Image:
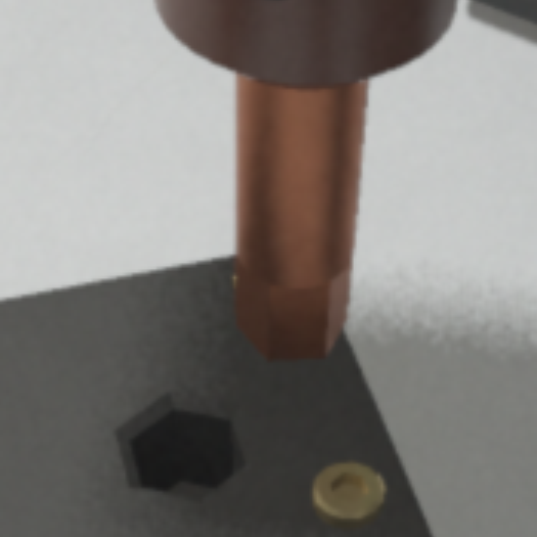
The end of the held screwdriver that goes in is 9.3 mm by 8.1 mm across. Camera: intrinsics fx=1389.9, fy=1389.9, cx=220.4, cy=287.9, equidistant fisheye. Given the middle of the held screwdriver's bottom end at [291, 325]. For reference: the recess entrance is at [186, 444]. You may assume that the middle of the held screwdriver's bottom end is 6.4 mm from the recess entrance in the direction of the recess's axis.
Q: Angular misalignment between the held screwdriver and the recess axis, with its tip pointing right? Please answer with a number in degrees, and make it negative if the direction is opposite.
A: -1

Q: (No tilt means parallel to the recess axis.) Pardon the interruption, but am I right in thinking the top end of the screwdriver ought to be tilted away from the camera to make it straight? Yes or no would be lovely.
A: Yes

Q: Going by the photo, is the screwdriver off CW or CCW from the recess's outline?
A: It's off 20° CCW.

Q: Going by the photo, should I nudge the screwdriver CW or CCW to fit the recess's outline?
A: Nudge it 20° CW.

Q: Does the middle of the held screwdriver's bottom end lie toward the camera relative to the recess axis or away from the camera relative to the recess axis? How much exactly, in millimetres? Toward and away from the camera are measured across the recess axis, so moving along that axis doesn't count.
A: Away, 7.1 mm

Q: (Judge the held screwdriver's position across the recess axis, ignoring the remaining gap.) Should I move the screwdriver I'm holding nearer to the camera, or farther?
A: I should move it nearer.

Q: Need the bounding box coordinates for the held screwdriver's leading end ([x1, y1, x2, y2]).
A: [245, 293, 337, 359]

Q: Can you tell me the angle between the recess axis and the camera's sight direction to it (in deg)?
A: 40°

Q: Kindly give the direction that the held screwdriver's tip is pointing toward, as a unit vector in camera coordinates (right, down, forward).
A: [0.01, 0.66, 0.75]

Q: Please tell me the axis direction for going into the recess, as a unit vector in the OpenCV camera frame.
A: [0.04, 0.72, 0.69]

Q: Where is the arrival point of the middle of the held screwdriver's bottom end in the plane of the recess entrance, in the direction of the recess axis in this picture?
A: [291, 377]

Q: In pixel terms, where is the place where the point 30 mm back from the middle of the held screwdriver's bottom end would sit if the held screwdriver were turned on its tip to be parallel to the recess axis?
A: [290, 19]

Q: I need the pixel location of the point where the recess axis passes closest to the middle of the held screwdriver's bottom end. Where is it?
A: [182, 393]

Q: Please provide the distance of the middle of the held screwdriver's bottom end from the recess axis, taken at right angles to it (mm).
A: 11.5 mm
